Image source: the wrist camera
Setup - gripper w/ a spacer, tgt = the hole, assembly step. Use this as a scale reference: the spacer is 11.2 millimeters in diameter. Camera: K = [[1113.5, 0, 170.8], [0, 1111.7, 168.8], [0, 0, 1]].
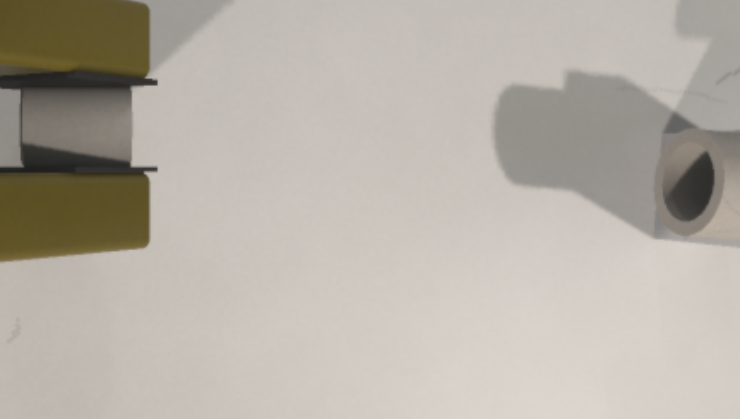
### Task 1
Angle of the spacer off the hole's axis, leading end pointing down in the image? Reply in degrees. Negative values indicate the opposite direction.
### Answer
-5

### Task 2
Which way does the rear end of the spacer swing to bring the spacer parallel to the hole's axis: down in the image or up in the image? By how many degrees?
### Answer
5° up

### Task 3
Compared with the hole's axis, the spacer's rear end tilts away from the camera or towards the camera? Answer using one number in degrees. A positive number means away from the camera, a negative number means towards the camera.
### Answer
6

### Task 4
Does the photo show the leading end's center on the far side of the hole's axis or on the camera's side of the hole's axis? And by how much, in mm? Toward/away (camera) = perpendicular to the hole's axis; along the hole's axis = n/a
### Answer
3.8 mm to the far side

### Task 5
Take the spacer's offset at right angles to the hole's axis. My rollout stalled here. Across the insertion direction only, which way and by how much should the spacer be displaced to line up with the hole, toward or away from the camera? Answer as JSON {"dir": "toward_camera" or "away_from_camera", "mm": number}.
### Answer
{"dir": "toward_camera", "mm": 3.8}

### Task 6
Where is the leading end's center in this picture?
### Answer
[130, 126]

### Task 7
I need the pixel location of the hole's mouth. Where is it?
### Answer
[687, 181]

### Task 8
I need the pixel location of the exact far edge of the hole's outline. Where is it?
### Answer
[662, 179]

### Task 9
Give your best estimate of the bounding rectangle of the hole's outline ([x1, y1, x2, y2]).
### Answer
[662, 142, 714, 221]

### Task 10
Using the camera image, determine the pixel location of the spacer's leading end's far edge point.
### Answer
[128, 125]

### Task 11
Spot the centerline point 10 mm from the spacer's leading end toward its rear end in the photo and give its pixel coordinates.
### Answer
[57, 126]

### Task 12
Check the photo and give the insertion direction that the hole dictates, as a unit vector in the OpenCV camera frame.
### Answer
[0.98, 0.09, 0.19]

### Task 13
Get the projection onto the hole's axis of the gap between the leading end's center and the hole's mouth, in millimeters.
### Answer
83.8

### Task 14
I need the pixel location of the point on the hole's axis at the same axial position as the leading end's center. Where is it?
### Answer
[134, 128]

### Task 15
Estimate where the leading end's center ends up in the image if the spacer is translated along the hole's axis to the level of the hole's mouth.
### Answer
[671, 179]

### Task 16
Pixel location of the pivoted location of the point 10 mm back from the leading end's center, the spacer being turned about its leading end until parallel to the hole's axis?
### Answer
[58, 119]
